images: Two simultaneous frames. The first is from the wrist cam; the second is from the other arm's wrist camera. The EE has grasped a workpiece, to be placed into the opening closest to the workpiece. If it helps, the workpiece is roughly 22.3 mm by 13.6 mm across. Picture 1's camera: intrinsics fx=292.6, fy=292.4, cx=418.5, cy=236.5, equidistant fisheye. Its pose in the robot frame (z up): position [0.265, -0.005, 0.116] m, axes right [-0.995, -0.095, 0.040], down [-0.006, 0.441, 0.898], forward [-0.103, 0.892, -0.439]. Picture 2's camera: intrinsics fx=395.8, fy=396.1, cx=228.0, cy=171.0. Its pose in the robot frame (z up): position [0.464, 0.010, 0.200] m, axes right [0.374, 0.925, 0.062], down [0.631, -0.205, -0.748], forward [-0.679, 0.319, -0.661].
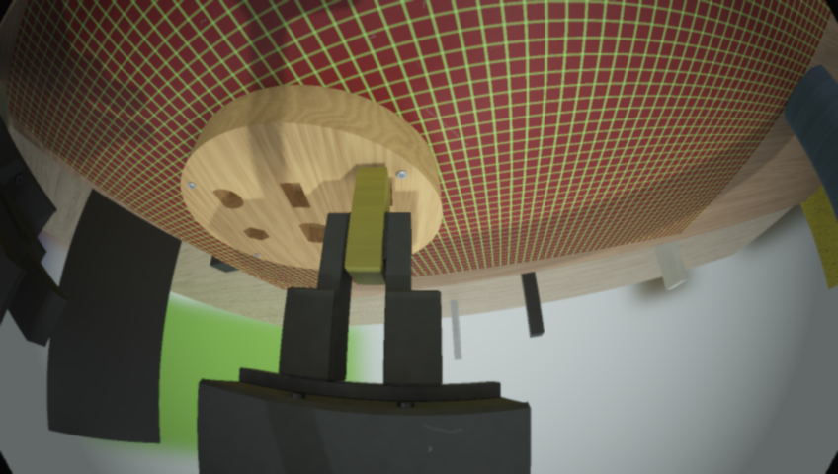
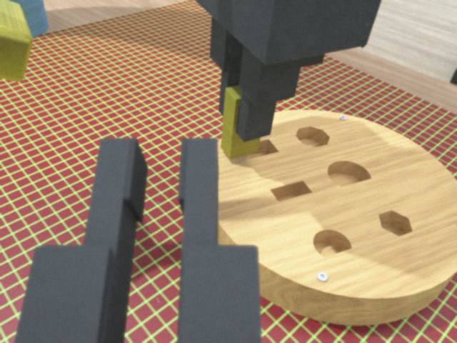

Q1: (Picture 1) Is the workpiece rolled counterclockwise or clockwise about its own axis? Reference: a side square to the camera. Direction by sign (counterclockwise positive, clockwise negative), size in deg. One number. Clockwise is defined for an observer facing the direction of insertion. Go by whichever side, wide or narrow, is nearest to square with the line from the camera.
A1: +11
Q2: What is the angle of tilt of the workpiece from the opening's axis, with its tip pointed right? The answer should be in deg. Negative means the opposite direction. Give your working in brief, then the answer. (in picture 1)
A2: Tip at [375, 181]
30 mm back along its center line: [370, 237]
If it were straight, that would be at [372, 237]
The difference has a component of 2.8 px left
At about 2.33 px/mm, that's 2.8 / 2.33 = 1.2 mm
Its tail end leans asin(1.2 / 30) = 2° that way, so its tip points right
Final answer: +2
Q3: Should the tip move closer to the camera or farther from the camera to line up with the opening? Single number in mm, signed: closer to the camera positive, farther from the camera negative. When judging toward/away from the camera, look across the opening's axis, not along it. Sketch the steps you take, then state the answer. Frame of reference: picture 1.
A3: Picture 1: tip at [375, 181], opening at [377, 194]
Picture 2: tip at [239, 149], opening at [258, 148]
Let g be the gap along the axis, d the offset away from picture 1's camera, and s the offset to the right in picture 1
s ≈ -1.4 mm
In picture 1 it looks -6.1 mm out along the axis: 0.82 g + 0.57 d = -6.1
In picture 2 it looks -13.2 mm across the axis (right is positive): 0.89 d - 0.46 s = -13.2
Solving: g = 3.4 mm, d = -15.6 mm
Final answer: -15.6
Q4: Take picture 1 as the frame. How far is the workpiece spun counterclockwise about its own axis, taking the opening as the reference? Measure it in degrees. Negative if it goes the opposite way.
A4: +4
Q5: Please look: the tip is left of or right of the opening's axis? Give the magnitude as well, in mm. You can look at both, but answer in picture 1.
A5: Left, 1.4 mm
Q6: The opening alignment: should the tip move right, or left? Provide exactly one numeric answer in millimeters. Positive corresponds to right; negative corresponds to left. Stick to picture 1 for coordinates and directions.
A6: +1.4
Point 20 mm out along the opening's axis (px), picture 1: [376, 227]
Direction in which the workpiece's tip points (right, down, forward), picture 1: [0.00, -0.90, 0.44]
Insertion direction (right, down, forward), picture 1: [-0.04, -0.90, 0.44]
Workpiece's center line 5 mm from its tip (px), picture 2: [240, 144]
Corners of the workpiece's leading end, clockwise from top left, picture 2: [221, 148], [248, 140], [257, 151], [229, 159]
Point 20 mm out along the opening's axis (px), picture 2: [262, 125]
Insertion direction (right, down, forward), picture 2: [-0.06, 0.75, 0.66]
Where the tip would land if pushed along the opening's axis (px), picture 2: [238, 153]
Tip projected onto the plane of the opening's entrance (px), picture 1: [375, 176]
